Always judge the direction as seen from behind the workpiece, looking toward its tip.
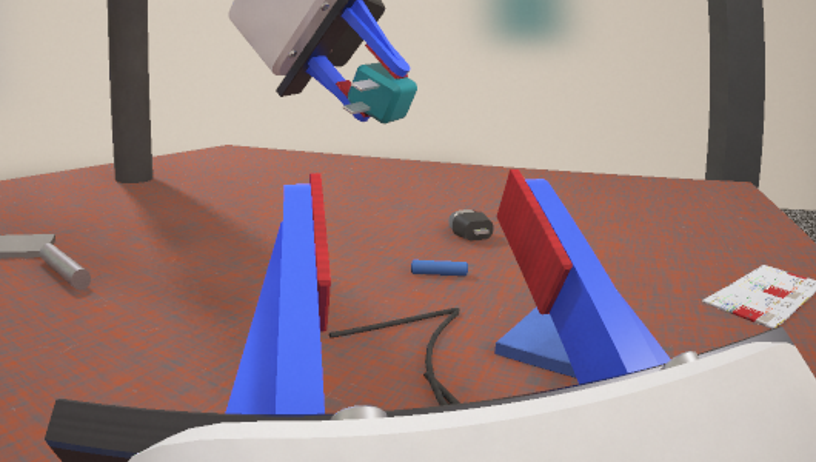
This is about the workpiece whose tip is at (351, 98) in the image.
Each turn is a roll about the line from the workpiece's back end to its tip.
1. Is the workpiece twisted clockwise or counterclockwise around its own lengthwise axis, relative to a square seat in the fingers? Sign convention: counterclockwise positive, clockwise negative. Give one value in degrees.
-18
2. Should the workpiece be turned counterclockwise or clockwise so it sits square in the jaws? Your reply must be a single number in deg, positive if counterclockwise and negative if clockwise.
+18
